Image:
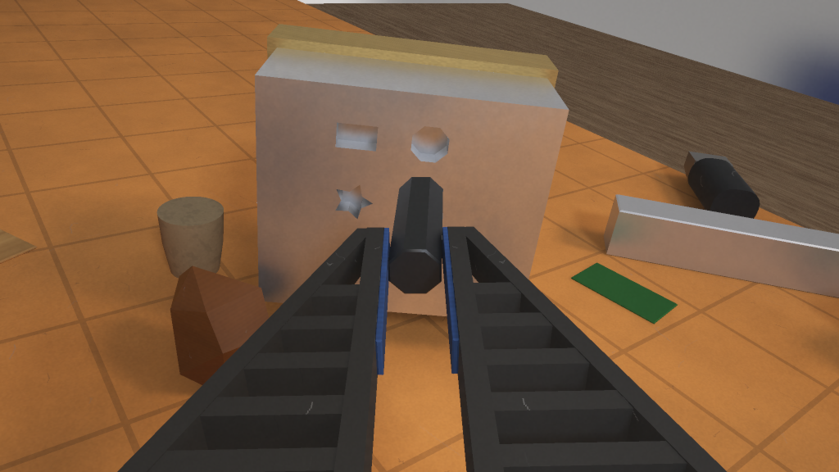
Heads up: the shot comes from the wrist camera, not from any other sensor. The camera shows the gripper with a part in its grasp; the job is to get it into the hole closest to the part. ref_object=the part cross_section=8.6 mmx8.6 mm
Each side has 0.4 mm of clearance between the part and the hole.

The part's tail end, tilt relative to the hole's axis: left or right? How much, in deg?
left, 3 deg

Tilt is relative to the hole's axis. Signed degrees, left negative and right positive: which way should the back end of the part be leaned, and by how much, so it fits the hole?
+3°

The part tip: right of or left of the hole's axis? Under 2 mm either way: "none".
left

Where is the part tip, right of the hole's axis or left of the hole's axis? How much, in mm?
left, 2.6 mm

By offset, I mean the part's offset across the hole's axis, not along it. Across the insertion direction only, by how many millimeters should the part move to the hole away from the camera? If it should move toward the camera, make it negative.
+3.9 mm

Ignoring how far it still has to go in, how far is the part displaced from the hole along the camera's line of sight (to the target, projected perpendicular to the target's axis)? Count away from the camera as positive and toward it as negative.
-3.9 mm

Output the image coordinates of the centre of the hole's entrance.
(430, 144)

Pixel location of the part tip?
(421, 196)

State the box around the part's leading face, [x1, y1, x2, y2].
[399, 176, 443, 215]

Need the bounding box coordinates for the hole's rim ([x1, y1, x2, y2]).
[411, 126, 449, 162]

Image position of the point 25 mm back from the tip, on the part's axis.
(415, 265)

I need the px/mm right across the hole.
4.0

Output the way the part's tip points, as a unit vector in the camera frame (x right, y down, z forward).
[0.03, -0.51, 0.86]

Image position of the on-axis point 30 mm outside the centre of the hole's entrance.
(433, 197)

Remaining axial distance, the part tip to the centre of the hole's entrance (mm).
37.1 mm

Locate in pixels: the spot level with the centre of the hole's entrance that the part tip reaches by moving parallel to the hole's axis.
(419, 130)

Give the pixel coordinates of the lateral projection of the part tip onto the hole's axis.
(434, 212)

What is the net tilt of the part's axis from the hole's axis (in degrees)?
3 deg
